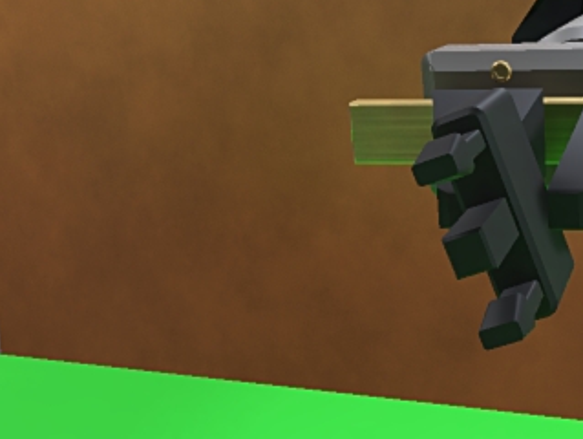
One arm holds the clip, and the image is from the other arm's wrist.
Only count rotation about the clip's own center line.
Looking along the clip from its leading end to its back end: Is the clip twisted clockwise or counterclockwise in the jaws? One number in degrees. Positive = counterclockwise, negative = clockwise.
18
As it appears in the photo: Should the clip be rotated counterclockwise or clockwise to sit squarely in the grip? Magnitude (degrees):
Clockwise, 18°
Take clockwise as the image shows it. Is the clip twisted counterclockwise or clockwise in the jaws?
Counterclockwise
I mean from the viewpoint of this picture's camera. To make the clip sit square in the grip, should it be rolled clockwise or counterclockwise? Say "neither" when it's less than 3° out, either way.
Clockwise
